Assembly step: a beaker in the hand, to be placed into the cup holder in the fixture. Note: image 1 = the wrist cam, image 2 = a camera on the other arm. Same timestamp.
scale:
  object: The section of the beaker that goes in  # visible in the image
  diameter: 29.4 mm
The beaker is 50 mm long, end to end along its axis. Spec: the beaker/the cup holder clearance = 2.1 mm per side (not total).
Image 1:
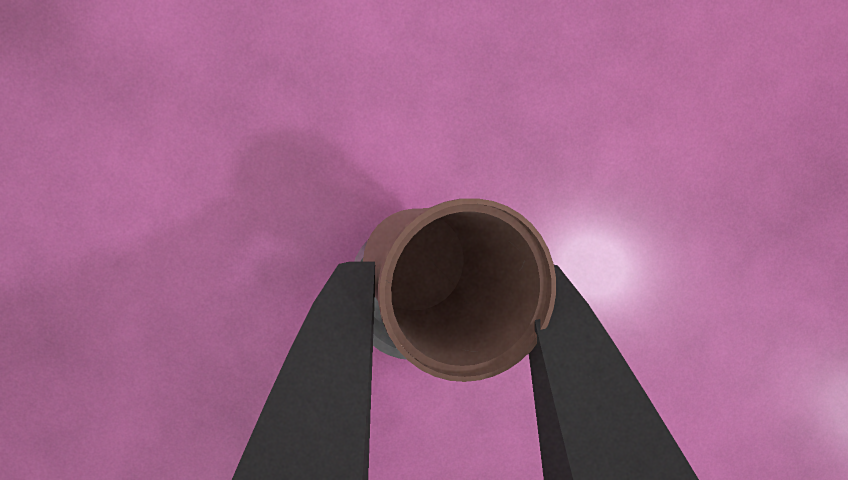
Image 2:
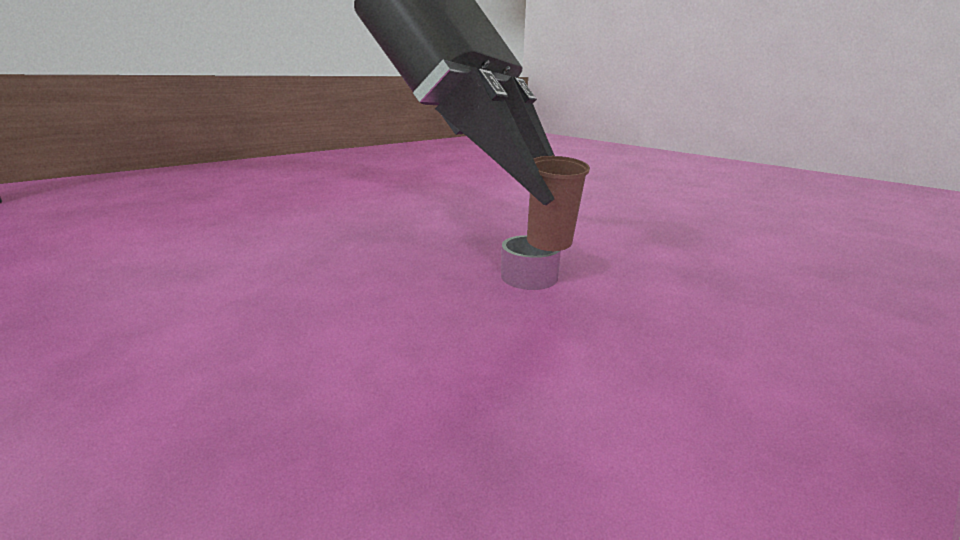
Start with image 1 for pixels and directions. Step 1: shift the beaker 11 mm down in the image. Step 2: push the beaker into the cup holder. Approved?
Not yet. Swing the beaker's tail end 6° left and 3° down in the image, pivoting on its tip. Then make that move, and push it straight in.
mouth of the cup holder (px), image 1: (416, 296)
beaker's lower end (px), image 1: (415, 261)
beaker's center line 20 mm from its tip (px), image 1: (433, 270)
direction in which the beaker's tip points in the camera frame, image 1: [-0.23, -0.08, 0.97]
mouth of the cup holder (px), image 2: (531, 245)
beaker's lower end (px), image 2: (549, 239)
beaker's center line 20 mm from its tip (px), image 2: (553, 211)
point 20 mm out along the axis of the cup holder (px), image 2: (533, 216)
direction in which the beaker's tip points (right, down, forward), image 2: [-0.02, 0.84, 0.54]
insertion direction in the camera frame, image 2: [-0.01, 0.90, 0.43]
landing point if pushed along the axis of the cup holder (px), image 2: (548, 247)
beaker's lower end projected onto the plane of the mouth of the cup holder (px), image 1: (413, 257)
